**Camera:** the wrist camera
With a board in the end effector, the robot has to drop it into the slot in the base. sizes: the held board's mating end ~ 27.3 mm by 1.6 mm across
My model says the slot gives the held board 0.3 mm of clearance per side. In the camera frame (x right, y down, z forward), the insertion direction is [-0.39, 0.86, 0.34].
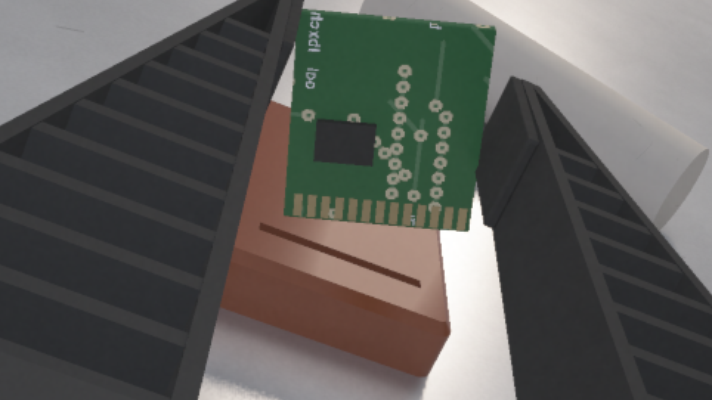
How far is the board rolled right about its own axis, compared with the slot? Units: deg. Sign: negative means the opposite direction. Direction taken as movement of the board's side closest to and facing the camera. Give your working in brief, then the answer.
Across its lower end, its midline runs from (283, 214) to (468, 230)
Matched to the slot, that would run from (283, 215) to (468, 229)
So it's rolled about 1° left
=> -1
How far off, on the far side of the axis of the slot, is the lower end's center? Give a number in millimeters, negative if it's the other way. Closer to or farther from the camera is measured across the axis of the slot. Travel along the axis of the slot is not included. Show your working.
Lower end at (376, 222), slot at (340, 255)
Gap along the axis ≈ 13.9 mm
Pushed straight in, it lands at (340, 296)
Its miss has a component of 36.6 px closer to the camera
Scale that way ≈ 3.31 px/mm
Offset = 36.6 / 3.31 = 11.1 mm
=> -11.1
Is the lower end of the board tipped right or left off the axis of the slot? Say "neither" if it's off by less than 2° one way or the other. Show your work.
Lower end at (376, 222)
30 mm back along its center line: (395, 32)
If it were straight, that would be at (461, 47)
The difference has a component of 65.3 px left
At about 7.25 px/mm, that's 65.3 / 7.25 = 9.0 mm
Its upper end leans asin(9.0 / 30) = 17° that way, so its lower end points right
=> Right
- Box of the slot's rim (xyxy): [258, 222, 420, 288]
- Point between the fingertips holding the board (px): (390, 74)
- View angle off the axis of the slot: 60°
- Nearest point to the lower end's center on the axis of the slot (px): (374, 184)
